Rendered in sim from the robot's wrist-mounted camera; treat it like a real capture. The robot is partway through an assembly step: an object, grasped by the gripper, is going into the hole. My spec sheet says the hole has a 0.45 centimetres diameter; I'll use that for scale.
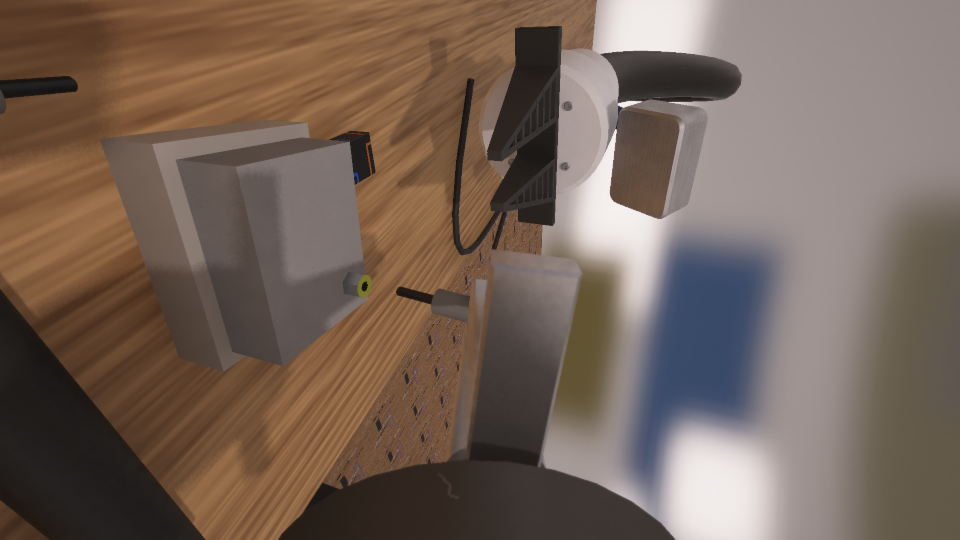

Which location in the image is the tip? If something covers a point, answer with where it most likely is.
(397, 290)
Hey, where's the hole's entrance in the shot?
(364, 286)
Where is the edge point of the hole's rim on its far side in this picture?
(367, 287)
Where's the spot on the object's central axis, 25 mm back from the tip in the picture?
(452, 305)
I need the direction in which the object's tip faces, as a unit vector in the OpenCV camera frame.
[-0.94, -0.23, 0.27]
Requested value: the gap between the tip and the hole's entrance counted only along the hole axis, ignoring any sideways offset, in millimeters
14.8 mm
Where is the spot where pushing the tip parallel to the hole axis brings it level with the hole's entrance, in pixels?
(367, 284)
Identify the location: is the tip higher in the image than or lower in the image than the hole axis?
higher
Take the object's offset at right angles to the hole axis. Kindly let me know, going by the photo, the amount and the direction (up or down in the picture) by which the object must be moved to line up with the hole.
Down, 1.0 mm
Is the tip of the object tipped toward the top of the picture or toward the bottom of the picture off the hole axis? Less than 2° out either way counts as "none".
up
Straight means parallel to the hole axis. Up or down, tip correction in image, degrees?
Down 3.4°
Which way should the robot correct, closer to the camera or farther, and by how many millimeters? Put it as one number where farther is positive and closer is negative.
-1.7 mm
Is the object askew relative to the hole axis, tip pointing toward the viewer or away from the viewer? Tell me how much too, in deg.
toward, 1.7°
